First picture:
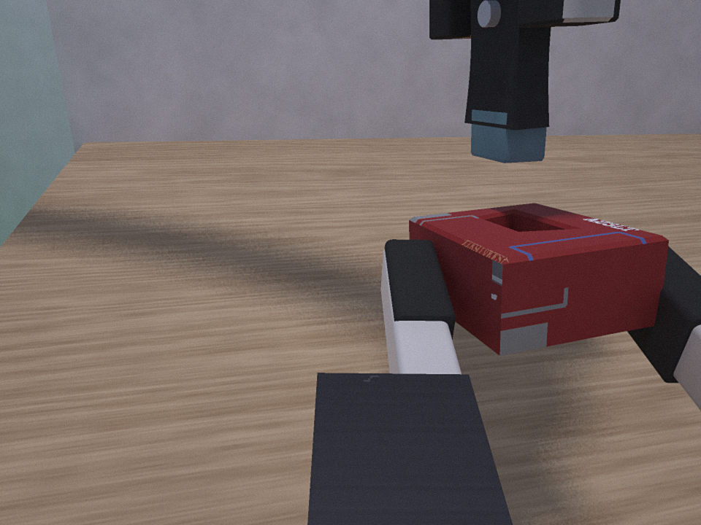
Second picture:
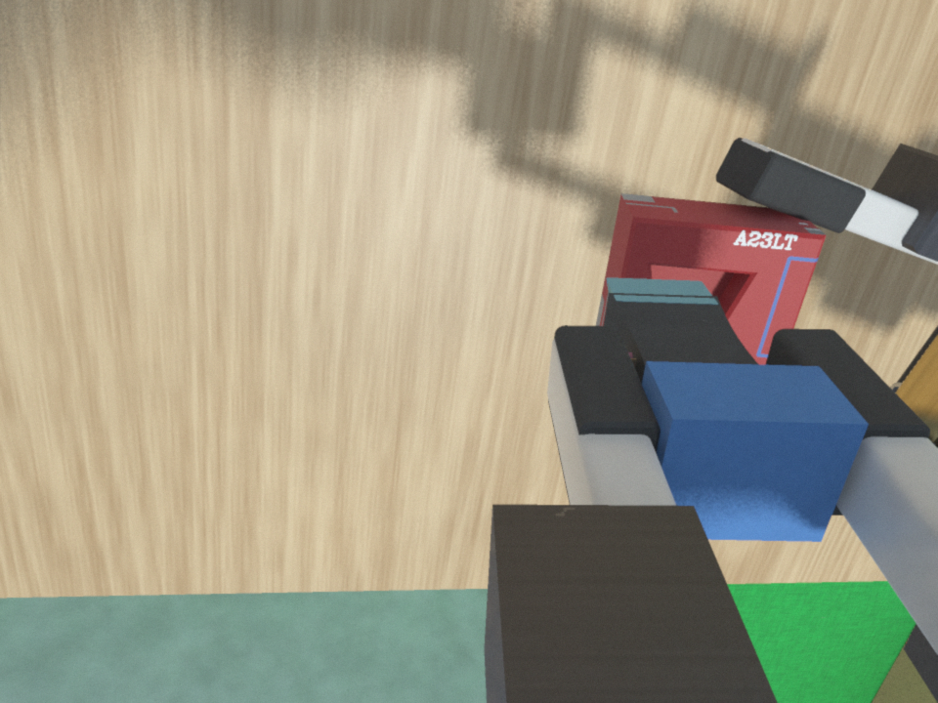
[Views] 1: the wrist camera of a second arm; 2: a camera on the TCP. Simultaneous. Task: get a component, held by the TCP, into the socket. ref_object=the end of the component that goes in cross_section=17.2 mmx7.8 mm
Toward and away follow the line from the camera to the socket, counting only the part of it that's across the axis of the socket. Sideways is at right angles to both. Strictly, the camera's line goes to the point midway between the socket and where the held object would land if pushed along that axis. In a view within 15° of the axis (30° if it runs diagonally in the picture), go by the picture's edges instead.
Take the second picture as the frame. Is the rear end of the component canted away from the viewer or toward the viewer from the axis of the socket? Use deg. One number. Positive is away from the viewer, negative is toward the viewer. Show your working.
Tip at (649, 297)
50 mm back along its center line: (748, 479)
If it were straight, that would be at (725, 472)
The difference has a component of 15.7 px away from the viewer
At about 6.5 px/mm, that's 15.7 / 6.5 = 2.4 mm
Its rear end leans asin(2.4 / 50) = 3° that way, so its tip points toward the viewer
Answer: 3
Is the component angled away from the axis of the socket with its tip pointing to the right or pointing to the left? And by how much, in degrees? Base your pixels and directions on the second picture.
2° left
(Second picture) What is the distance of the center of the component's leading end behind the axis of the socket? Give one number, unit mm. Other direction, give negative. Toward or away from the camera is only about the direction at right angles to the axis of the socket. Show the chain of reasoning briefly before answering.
The second picture: tip at (649, 297), socket at (695, 293)
The first picture: tip at (502, 157), socket at (520, 220)
Let g be the gap along the axis, d the offset away from the second picture's camera, and s the offset to the right in the second picture
s ≈ -7.9 mm
In the second picture it looks -3.3 mm out along the axis: 0.48 g + 0.88 d + 0.05 s = -3.3
In the first picture it looks 13.4 mm out along the axis: 0.98 g - 0.2 d - 0.07 s = 13.4
Solving: g = 11.2 mm, d = -9.4 mm
Answer: -9.4
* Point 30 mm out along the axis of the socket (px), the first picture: (527, 58)
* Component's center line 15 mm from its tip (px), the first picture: (506, 83)
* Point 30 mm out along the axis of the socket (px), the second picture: (740, 370)
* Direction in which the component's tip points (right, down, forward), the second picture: [-0.02, -0.50, 0.86]
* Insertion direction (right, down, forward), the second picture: [0.04, -0.48, 0.87]
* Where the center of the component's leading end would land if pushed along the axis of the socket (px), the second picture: (639, 273)
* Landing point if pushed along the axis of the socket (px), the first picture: (500, 209)
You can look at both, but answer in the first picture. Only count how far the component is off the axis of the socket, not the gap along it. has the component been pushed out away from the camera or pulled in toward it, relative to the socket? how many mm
pushed out away from the camera, 11.6 mm
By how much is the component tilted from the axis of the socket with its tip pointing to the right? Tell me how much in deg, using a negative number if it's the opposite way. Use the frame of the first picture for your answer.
-1
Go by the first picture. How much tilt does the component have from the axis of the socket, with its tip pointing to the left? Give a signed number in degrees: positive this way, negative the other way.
1
